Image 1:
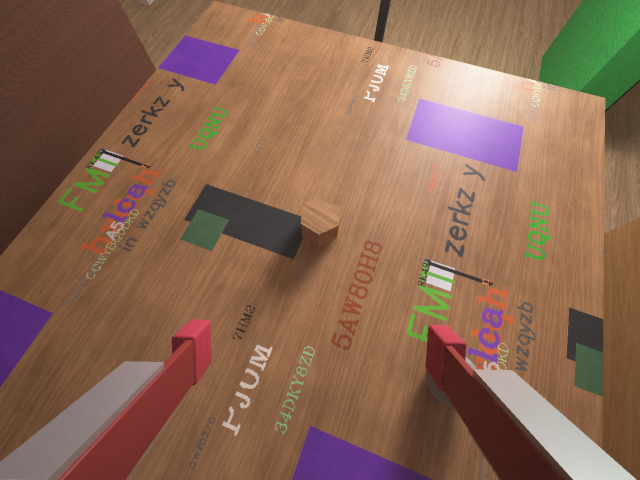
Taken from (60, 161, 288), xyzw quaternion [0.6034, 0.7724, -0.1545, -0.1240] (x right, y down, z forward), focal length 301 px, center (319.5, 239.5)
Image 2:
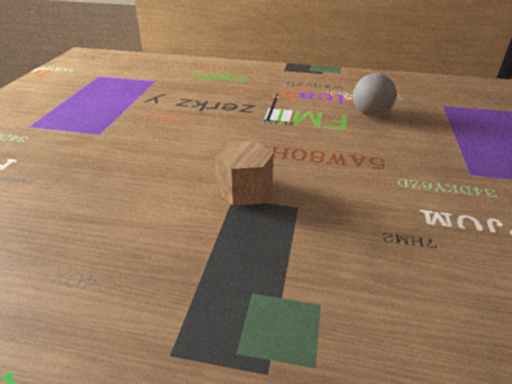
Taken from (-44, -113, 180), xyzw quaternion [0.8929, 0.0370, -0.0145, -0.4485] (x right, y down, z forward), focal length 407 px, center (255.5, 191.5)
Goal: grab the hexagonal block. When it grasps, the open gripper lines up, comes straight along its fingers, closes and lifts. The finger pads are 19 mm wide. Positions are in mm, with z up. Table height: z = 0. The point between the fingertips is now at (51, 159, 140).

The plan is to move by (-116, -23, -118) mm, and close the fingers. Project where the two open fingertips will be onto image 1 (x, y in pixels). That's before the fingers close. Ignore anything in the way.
(272, 224) and (375, 226)

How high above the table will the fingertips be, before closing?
22 mm

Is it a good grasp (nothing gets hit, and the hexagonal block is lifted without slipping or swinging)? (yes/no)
yes

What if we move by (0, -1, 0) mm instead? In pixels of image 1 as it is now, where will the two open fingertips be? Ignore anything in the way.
(209, 341) and (424, 346)

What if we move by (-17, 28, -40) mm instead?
(286, 330) and (453, 334)

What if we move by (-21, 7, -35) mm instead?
(254, 312) and (422, 316)

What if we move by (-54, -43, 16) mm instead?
(161, 205) and (362, 210)
